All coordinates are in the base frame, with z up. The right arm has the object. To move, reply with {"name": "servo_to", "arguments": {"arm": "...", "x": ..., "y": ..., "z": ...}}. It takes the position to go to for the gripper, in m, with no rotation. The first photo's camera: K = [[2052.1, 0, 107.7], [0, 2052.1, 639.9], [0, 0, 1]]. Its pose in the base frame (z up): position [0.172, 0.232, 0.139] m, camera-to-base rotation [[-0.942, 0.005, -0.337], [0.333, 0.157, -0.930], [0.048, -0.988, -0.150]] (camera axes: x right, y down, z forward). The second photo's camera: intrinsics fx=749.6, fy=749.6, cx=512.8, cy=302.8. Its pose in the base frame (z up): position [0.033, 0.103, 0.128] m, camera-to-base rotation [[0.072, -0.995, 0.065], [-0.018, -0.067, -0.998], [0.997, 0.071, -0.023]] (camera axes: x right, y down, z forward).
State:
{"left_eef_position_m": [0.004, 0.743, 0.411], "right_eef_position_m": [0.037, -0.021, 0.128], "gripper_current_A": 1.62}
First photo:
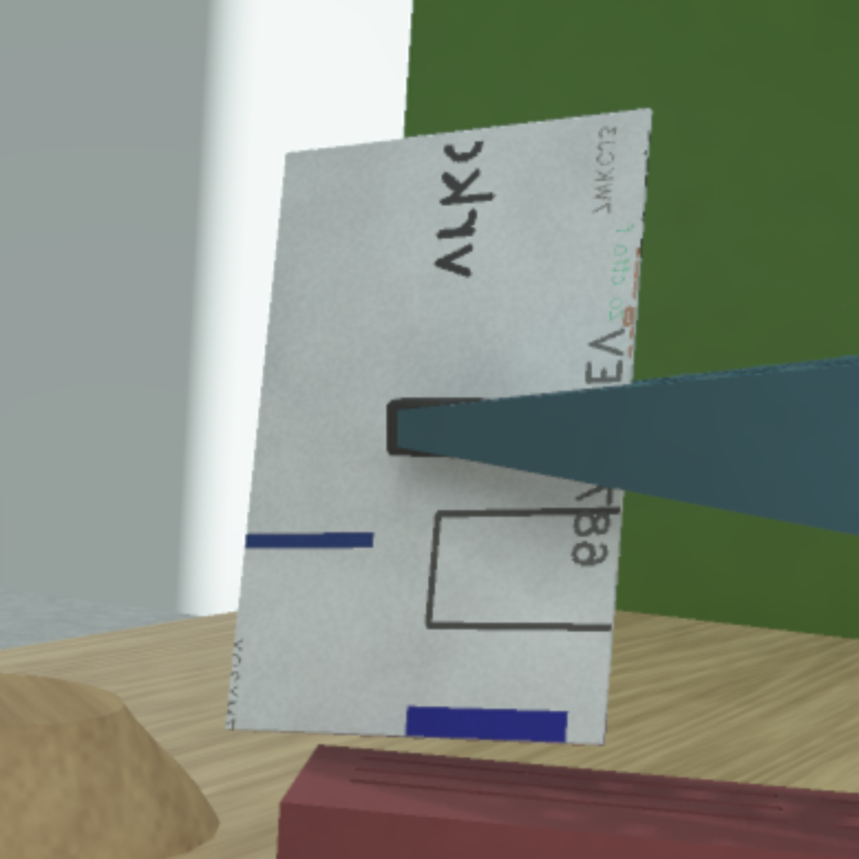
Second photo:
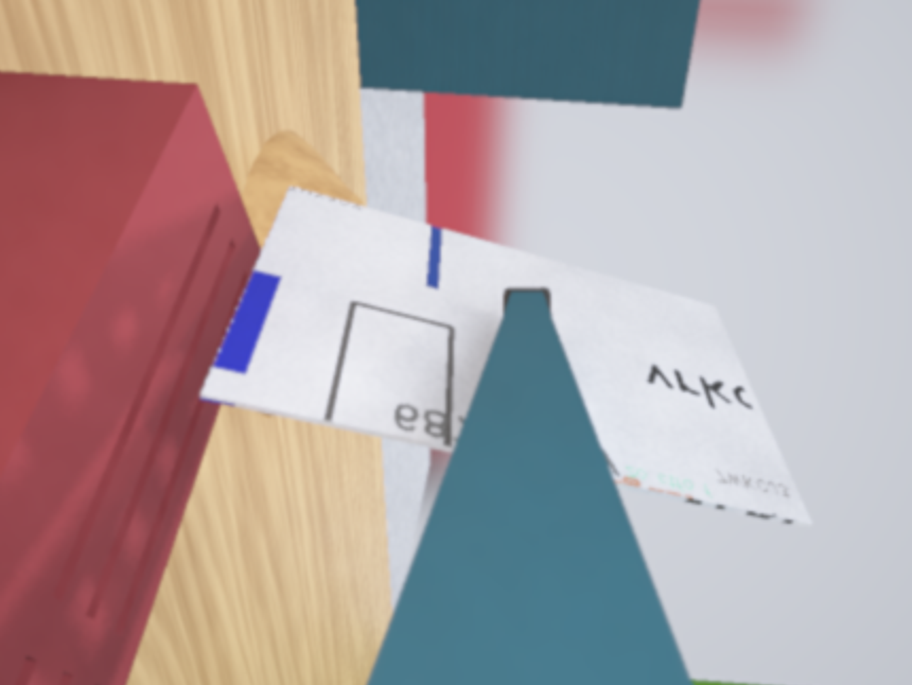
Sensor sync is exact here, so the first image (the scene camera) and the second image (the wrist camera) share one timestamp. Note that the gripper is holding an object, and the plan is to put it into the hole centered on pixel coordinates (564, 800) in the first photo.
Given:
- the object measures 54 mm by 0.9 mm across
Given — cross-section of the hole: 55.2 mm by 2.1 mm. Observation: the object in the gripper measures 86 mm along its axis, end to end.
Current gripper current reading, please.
1.62 A
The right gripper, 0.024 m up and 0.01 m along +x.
{"name": "servo_to", "arguments": {"arm": "right", "x": 0.047, "y": -0.021, "z": 0.152}}
